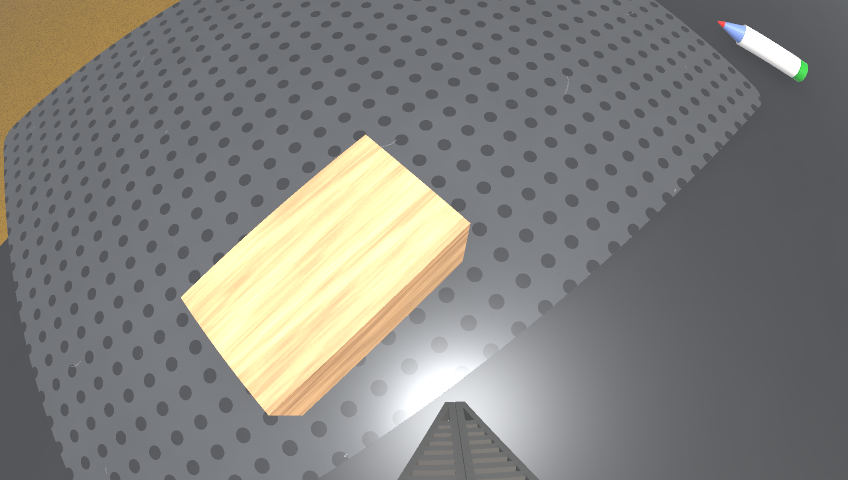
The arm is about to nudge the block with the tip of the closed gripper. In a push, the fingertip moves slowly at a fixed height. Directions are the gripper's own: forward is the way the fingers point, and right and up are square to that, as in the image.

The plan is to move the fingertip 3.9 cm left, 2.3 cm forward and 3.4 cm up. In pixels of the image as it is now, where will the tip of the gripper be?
(357, 308)

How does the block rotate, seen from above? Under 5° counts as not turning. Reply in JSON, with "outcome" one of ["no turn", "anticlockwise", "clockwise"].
{"outcome": "no turn"}
